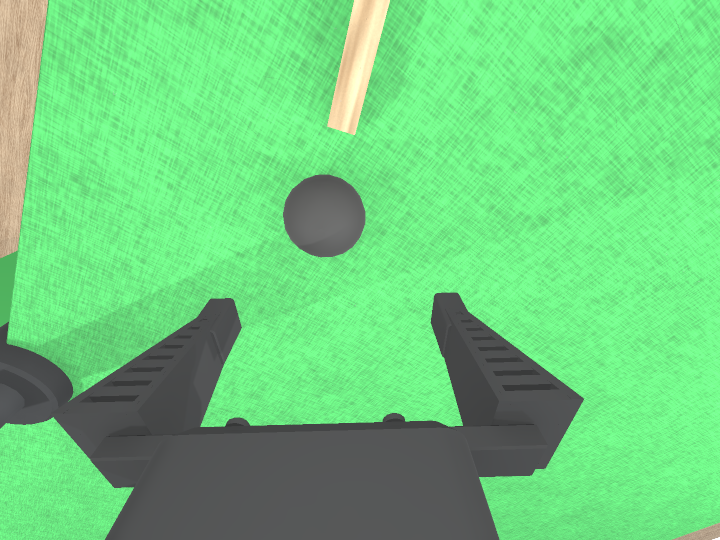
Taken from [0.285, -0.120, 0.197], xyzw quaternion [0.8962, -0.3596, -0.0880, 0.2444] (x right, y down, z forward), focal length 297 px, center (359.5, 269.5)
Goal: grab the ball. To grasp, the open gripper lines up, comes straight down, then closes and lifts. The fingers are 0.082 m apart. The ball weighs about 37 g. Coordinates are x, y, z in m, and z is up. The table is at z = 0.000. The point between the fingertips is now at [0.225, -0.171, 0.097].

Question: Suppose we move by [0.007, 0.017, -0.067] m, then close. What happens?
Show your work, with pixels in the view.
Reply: Open fingertips: [258, 218] and [397, 215]
Their height above the table: 0.030 m
Way in: clear.
The fingers overlap it by 0.019 m from their tips.
Width at the pads: 0.046 m
Once gripped, the pads press on it about 10° from head-on.
Weight: about 37 g
Center of mass: [324, 217], 0.002 m horizontally from the middle of where it's gripped
The pads can hold that.
Answer: It's held firmly, and lifts cleanly.

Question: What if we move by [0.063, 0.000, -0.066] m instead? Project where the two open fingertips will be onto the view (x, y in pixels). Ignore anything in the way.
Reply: [347, 173] and [497, 170]

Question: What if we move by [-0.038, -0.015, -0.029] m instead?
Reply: [238, 333] and [382, 329]

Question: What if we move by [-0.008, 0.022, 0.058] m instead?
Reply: [60, 433] and [405, 424]

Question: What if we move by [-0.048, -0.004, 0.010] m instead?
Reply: [175, 391] and [357, 386]
